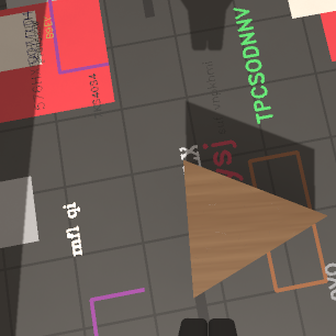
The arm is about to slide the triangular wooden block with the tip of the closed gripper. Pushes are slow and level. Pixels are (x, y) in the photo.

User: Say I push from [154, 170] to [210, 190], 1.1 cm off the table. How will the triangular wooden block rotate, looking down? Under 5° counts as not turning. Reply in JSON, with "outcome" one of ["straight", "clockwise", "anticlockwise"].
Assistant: {"outcome": "clockwise"}
